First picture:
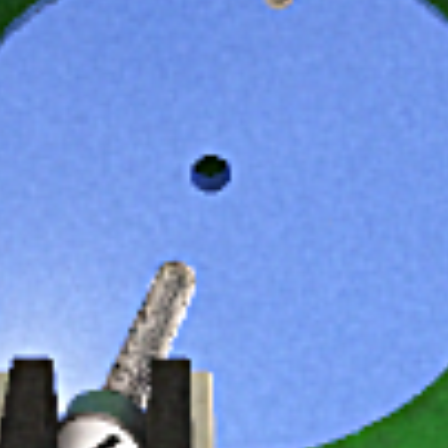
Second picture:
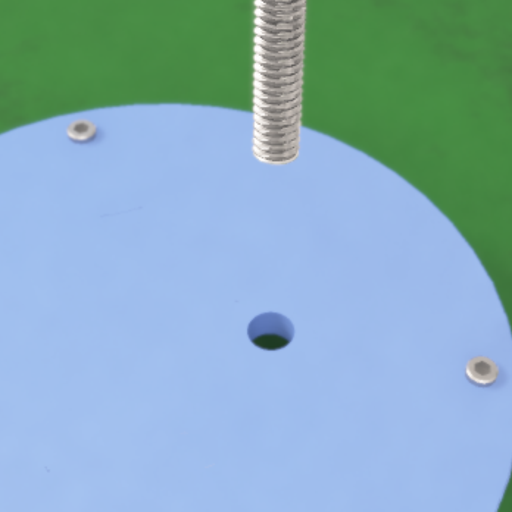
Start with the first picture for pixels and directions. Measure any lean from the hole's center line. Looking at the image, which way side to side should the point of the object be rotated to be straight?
Left
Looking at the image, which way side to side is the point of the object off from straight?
Right
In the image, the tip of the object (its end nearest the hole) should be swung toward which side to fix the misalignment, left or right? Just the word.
left
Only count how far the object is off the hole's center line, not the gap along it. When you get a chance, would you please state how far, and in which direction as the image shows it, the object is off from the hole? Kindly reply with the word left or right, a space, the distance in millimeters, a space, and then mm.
left 8 mm
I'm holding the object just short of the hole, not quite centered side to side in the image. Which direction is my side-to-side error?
Leftward.
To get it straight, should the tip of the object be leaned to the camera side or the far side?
Lean it 2° to the camera side.
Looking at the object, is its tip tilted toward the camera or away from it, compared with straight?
away
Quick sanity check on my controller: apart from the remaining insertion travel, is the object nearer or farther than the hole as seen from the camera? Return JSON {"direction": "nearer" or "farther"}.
{"direction": "nearer"}
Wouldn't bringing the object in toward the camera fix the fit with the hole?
No
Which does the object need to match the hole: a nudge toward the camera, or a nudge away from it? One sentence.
It needs a nudge away from the camera.
